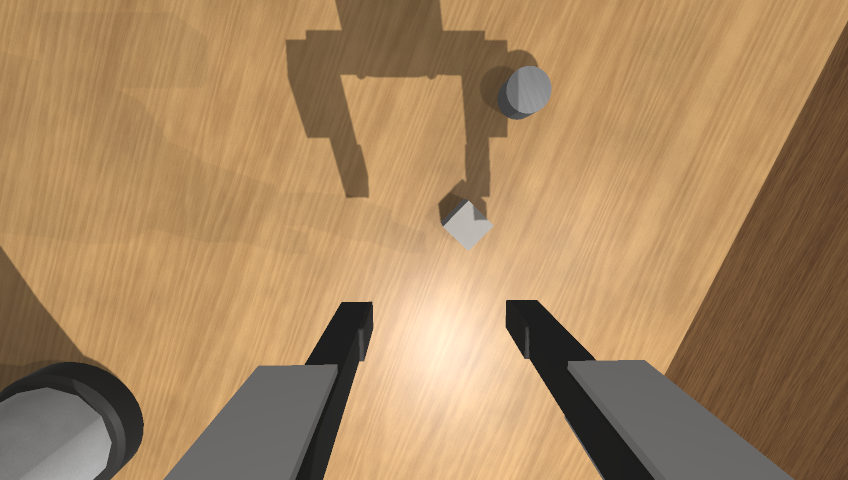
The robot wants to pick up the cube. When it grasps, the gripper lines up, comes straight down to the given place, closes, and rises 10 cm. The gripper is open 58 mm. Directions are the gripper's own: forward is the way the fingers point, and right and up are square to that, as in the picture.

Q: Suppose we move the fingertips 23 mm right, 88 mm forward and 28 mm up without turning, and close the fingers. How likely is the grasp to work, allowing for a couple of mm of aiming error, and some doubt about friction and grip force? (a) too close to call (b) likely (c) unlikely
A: b
